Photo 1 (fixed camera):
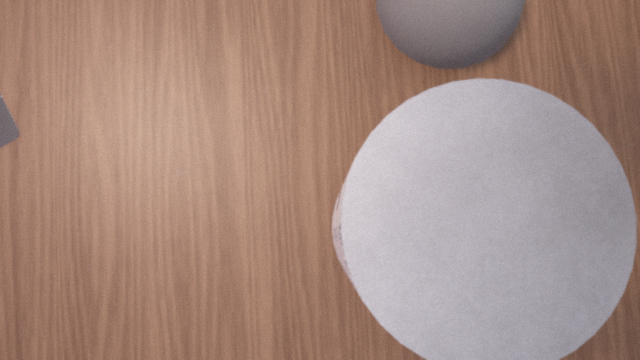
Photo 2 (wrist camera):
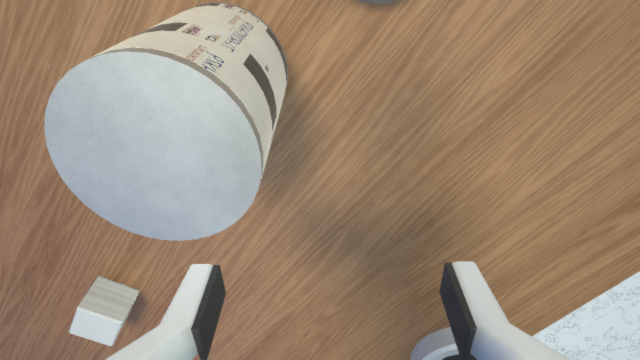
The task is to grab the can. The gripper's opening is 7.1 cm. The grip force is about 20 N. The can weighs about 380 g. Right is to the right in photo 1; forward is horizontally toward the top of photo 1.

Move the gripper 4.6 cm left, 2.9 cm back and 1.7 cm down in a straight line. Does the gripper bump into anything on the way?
No.
